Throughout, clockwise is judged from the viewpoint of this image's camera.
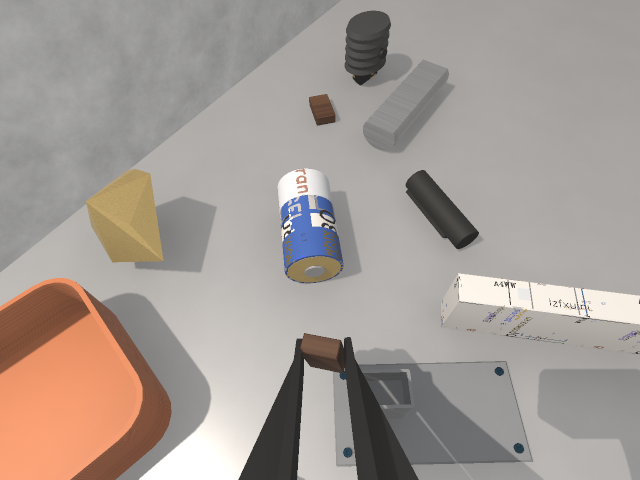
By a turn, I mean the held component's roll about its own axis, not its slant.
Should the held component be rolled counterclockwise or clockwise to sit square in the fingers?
counterclockwise

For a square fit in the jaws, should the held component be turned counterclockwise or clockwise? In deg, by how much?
counterclockwise, 14°

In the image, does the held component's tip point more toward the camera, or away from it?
away
